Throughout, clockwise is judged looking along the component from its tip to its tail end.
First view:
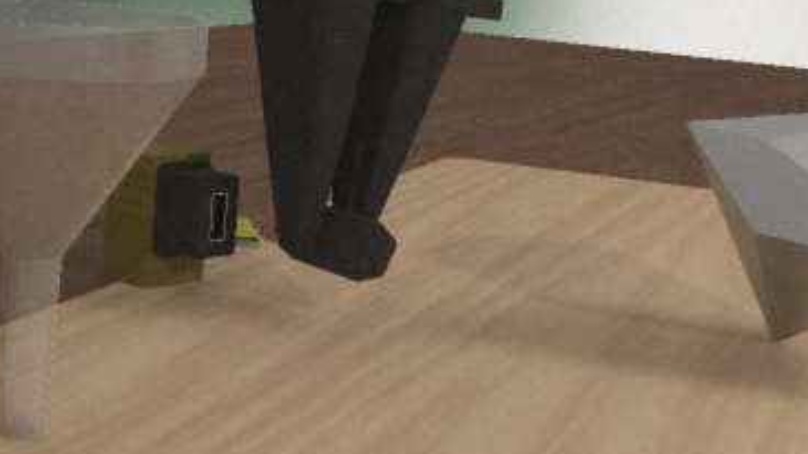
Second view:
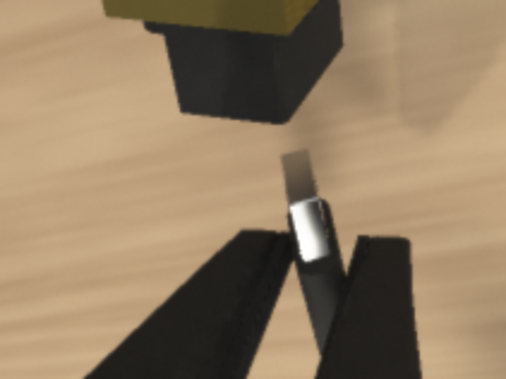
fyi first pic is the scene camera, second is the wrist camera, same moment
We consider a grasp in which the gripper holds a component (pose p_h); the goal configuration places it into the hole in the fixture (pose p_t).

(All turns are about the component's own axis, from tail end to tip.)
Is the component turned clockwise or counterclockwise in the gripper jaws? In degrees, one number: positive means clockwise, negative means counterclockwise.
-22

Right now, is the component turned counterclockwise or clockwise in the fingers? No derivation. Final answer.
Counterclockwise
